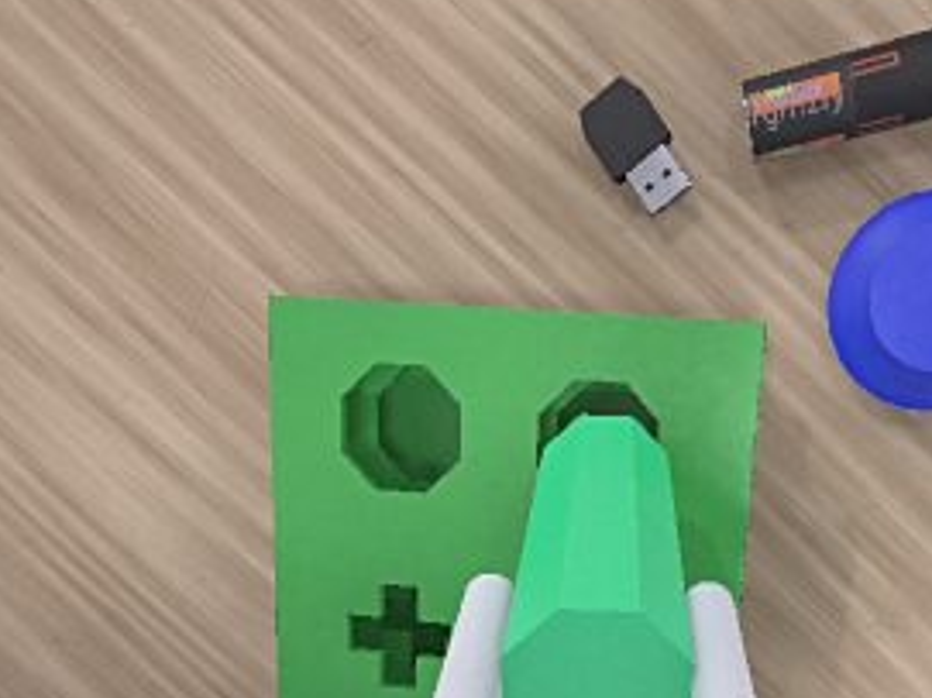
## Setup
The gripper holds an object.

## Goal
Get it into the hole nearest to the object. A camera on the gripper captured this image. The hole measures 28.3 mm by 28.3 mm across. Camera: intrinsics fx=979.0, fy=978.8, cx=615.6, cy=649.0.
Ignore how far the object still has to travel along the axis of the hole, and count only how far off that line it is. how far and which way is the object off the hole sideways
4.1 mm right
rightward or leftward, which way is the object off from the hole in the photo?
rightward
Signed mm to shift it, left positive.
4.1 mm
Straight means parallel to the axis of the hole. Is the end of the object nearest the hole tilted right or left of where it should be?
left
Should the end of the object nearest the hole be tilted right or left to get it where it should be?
right
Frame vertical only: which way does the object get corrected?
Toward the top
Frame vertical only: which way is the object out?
Toward the bottom
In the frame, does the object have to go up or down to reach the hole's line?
It has to go up in the frame.
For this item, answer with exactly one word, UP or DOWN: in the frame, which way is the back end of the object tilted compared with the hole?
DOWN
